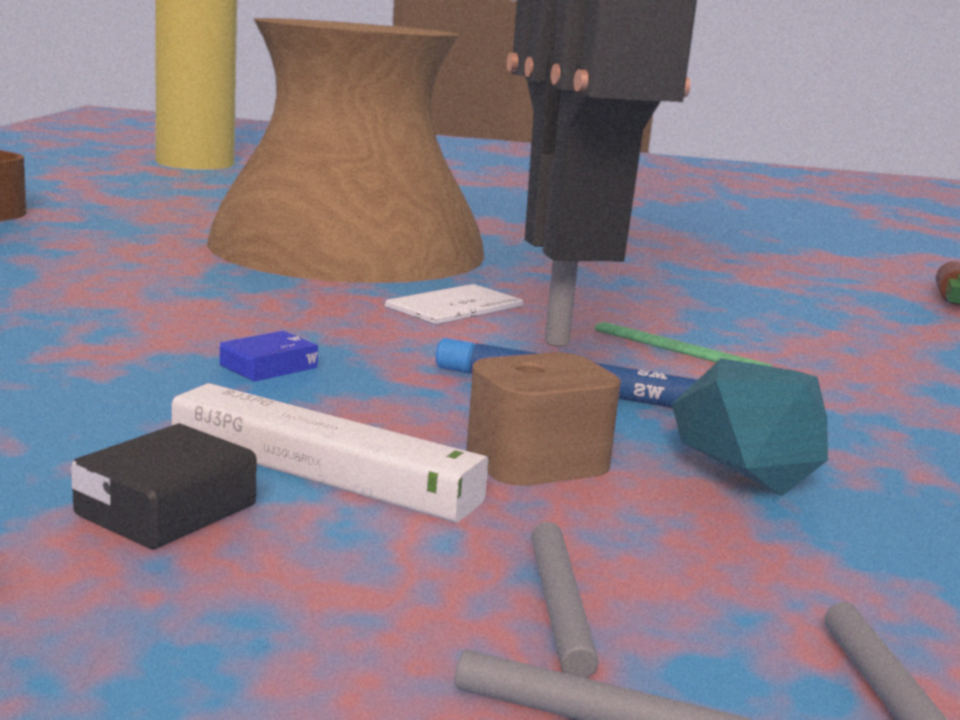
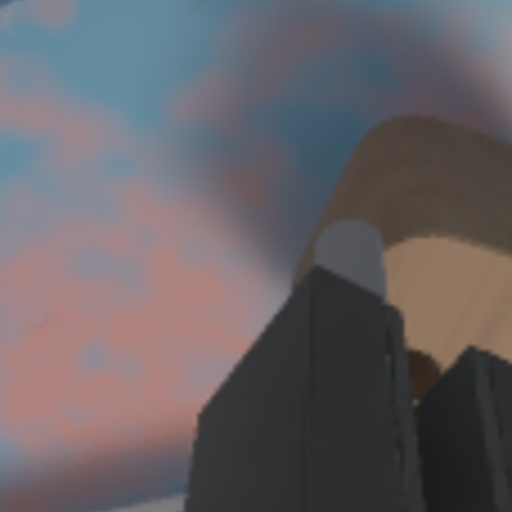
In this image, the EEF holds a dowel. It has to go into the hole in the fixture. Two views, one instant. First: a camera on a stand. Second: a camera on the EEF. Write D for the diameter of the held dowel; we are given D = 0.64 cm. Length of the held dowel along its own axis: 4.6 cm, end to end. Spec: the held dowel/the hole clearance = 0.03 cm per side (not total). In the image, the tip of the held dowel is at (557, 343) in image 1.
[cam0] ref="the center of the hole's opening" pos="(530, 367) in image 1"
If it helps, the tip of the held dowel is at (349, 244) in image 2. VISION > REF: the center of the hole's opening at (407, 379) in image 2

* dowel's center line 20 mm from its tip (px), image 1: (564, 266)
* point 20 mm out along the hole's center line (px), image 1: (538, 286)
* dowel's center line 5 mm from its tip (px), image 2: (351, 275)
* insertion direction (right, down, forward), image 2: [0.00, -0.51, 0.86]
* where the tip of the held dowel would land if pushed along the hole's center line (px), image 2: (349, 237)
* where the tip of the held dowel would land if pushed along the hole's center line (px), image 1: (556, 347)
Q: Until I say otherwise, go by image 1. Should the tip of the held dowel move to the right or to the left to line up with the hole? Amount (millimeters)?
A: left, 5.9 mm
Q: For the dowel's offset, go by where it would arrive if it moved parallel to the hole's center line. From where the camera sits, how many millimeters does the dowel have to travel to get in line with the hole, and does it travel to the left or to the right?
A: 5.9 mm, to the left
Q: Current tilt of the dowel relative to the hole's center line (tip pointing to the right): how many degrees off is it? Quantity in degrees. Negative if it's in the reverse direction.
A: 0
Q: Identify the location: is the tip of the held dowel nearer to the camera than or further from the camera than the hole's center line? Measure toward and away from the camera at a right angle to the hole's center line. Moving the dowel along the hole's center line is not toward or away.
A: further
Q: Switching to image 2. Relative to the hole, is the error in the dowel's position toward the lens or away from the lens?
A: Toward the lens
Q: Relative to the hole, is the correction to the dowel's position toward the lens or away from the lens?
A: Away from the lens
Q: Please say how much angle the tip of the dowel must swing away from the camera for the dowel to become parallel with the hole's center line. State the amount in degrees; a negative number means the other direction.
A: 0
